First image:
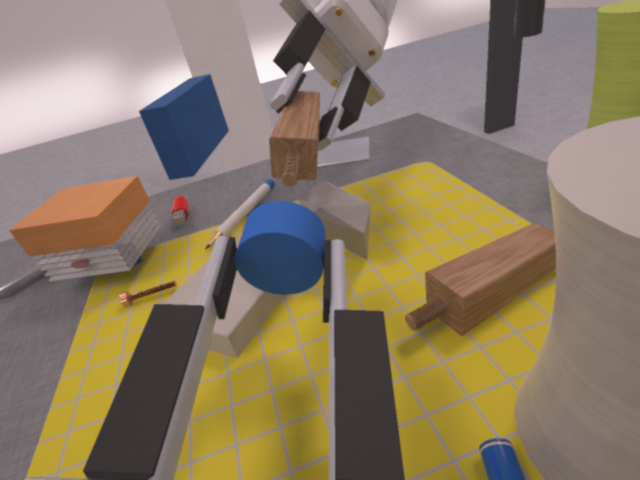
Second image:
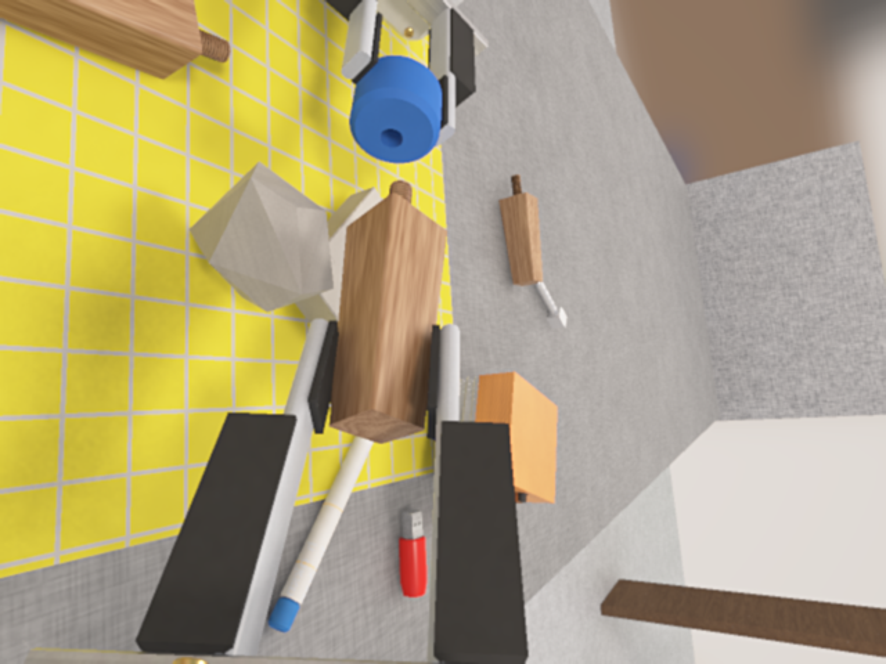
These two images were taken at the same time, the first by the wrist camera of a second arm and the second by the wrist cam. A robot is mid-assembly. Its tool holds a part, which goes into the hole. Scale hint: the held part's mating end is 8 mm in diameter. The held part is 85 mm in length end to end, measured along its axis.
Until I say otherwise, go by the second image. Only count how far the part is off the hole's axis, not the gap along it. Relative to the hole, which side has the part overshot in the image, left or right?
Right
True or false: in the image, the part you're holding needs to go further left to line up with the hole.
True
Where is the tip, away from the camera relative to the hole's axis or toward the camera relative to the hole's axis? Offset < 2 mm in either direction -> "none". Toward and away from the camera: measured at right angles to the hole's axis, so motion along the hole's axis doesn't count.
toward
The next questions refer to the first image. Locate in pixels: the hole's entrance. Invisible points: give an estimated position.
(283, 234)
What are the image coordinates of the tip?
(289, 180)
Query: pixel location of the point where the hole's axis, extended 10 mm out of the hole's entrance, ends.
(286, 219)
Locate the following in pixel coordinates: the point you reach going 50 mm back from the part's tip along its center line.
(299, 131)
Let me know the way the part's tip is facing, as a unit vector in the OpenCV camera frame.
[-0.06, 0.67, -0.74]
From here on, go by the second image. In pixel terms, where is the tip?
(401, 188)
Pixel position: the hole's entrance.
(391, 138)
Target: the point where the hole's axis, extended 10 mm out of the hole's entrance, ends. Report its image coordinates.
(389, 156)
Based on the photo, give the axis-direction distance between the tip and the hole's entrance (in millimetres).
29.9 mm
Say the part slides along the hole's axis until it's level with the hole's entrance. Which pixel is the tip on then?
(407, 128)
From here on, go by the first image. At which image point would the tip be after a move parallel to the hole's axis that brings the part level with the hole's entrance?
(280, 220)
